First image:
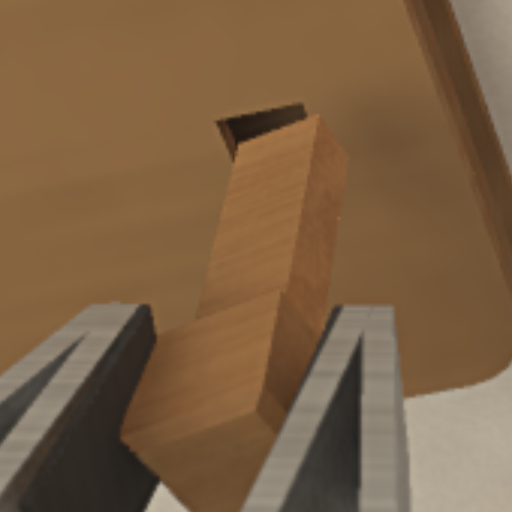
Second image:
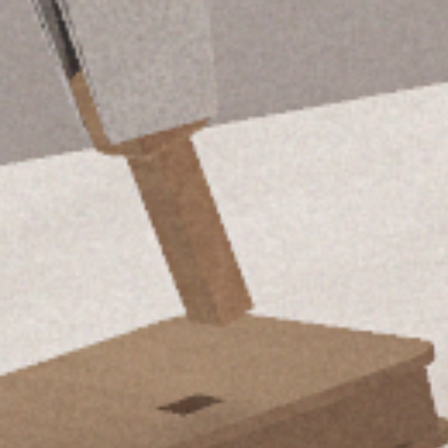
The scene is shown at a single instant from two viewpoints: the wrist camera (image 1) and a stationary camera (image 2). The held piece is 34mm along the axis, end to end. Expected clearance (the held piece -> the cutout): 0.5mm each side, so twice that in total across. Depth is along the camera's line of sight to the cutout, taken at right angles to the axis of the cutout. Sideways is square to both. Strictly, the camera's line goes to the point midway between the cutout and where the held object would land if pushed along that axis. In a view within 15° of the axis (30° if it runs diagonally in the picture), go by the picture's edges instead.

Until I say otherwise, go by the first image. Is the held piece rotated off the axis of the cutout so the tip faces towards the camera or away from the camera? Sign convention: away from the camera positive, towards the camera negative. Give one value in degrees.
-3

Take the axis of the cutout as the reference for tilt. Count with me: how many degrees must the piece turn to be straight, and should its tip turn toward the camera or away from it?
3 degrees, away from the camera.

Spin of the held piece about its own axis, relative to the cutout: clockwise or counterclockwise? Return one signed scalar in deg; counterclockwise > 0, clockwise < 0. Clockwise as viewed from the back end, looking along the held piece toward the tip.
7

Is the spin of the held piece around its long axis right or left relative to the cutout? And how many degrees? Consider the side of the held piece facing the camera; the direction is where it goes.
left, 7 deg

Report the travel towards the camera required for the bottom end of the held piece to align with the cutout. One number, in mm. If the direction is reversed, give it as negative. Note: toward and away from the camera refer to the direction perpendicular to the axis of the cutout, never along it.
-8

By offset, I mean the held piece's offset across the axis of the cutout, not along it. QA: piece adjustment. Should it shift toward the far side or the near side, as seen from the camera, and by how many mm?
Far side, 8 mm

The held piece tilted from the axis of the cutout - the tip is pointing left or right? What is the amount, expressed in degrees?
left, 11 deg

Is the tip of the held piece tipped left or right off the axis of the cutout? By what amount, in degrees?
left, 11 deg

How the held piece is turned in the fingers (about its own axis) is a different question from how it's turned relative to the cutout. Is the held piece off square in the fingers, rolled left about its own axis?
yes
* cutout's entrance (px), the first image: (270,139)
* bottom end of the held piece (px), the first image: (294,150)
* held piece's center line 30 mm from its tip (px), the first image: (239,423)
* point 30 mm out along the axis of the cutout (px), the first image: (151,343)
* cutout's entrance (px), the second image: (190,404)
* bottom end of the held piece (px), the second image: (221,314)
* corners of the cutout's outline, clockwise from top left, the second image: (154,409), (197,393), (227,399), (183,415)
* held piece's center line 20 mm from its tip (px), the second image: (165,166)
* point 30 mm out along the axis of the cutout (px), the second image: (129,171)
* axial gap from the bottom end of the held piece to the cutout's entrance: 11 mm
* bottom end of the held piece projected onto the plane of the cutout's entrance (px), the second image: (243,399)
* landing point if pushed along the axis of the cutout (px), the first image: (328,88)

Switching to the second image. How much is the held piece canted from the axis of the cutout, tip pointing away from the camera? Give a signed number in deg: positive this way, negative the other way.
9

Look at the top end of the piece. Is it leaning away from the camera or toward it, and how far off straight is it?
Toward the camera, 9 degrees
